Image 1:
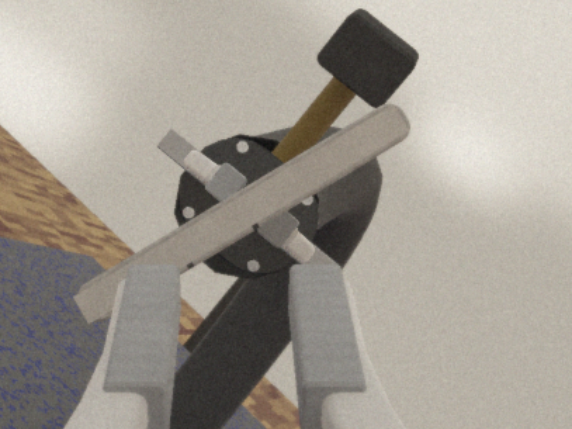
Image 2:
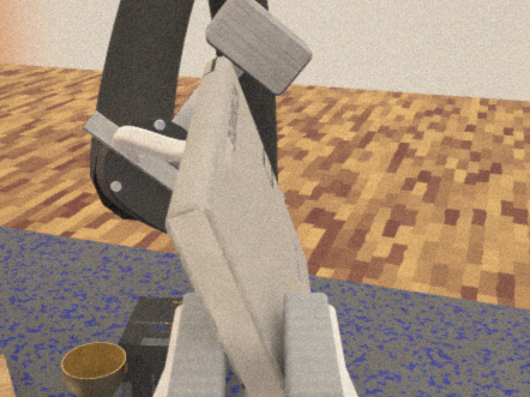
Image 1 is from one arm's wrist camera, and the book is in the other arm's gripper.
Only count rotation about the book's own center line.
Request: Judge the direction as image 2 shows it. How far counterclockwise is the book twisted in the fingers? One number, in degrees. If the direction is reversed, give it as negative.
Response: 20

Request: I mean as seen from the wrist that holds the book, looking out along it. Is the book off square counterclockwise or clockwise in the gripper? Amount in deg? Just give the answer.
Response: Counterclockwise, 20 degrees

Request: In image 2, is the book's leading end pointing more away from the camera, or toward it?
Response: Away

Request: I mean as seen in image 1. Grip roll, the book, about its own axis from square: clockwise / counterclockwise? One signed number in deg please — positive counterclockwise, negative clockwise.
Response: -20
